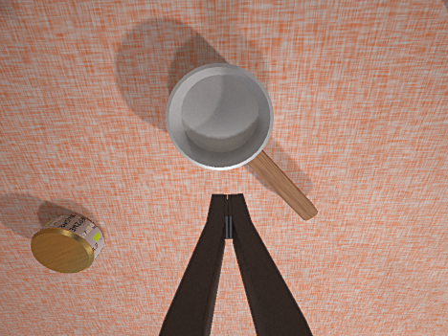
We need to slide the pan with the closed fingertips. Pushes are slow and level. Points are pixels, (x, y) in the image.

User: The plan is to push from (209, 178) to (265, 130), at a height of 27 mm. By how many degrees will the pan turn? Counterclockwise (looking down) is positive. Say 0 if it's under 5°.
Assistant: 46
